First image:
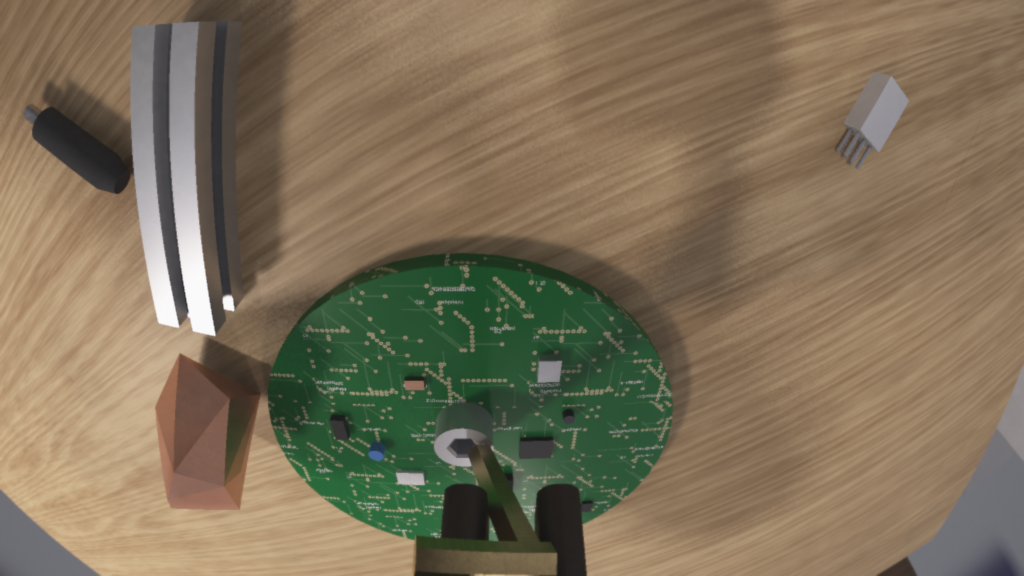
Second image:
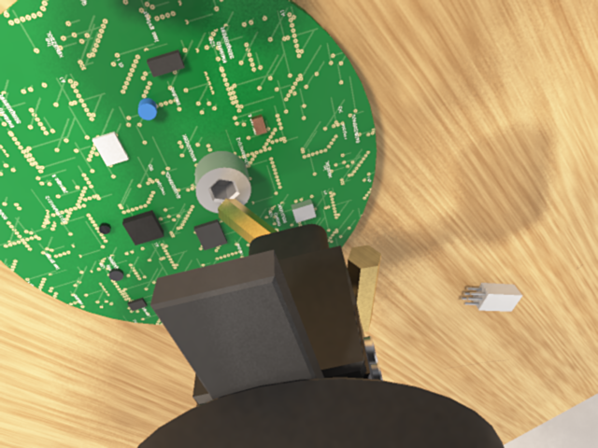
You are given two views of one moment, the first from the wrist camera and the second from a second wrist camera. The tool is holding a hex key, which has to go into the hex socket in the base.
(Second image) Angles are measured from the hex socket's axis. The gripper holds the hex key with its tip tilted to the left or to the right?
The tip is tilted to the left.
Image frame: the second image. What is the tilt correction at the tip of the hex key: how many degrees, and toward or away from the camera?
3° away from the camera
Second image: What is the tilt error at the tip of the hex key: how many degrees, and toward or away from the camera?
3° toward the camera
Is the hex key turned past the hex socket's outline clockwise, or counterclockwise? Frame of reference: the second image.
clockwise
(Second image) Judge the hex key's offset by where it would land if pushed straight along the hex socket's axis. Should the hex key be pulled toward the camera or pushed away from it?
pulled
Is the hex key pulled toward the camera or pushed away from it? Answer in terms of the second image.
pushed
